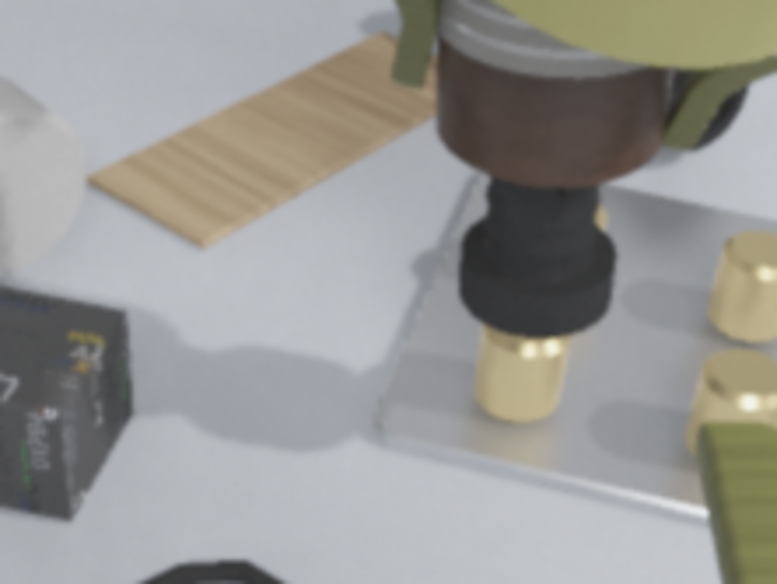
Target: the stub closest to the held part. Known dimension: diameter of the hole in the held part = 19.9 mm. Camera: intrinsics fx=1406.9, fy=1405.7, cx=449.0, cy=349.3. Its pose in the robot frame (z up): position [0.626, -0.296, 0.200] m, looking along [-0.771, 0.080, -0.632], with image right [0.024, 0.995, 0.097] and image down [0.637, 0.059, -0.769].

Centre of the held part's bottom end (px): (534, 292)
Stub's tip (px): (528, 321)
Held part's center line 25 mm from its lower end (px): (544, 181)
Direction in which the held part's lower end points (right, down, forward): [-0.03, 0.77, 0.63]
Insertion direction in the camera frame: [-0.10, 0.77, 0.63]
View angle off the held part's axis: 53.3°
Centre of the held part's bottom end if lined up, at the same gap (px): (538, 264)
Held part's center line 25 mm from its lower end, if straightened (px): (553, 182)
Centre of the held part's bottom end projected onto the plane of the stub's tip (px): (525, 350)
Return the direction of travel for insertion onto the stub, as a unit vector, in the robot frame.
[0.00, 0.00, -1.00]
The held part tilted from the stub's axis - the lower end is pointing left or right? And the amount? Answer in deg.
Right, 3.8°
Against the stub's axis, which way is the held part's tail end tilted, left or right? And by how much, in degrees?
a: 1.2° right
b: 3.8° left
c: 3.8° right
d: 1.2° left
b
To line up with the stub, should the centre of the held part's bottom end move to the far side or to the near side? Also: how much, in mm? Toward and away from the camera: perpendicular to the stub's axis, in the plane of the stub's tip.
Far side, 9 mm
